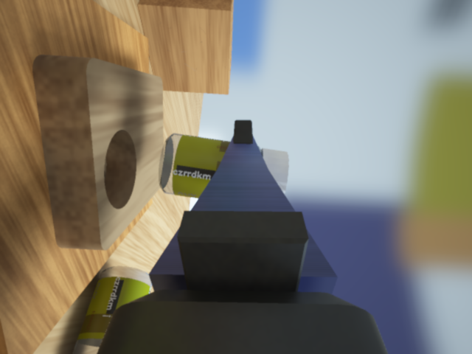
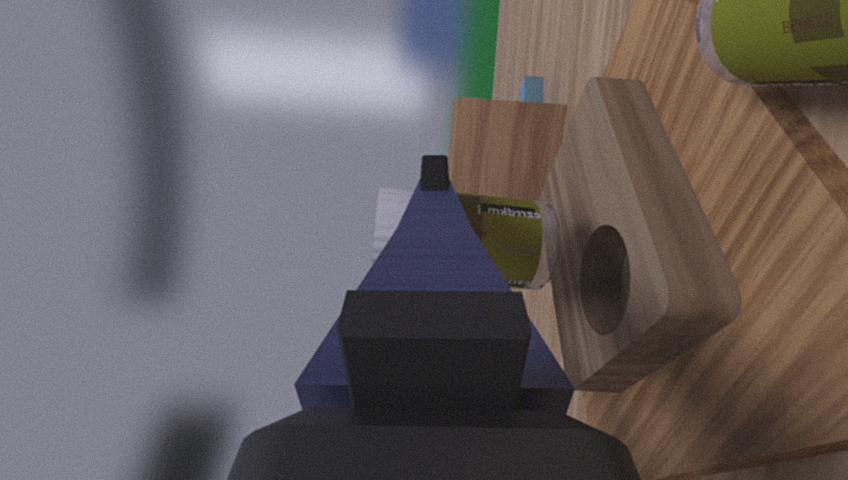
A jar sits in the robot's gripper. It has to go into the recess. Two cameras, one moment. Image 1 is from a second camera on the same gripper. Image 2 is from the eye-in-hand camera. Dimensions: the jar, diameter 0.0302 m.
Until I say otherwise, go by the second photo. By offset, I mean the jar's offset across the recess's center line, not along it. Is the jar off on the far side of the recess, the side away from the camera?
Yes

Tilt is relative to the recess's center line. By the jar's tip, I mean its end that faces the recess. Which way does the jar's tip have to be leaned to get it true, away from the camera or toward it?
Toward

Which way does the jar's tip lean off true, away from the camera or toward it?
Away

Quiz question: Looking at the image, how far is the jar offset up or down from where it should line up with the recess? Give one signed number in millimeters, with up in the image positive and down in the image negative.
+9.7 mm

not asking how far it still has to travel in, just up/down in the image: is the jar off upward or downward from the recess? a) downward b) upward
b

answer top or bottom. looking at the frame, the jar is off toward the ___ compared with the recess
top
